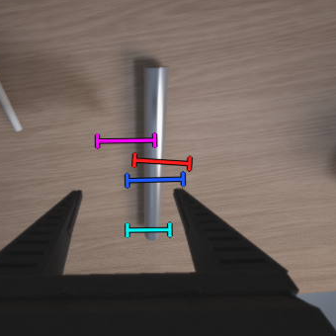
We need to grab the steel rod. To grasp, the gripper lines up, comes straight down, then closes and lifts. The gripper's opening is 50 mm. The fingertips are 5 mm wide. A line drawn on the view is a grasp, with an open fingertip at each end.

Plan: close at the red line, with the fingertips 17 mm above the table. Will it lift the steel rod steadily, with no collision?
No
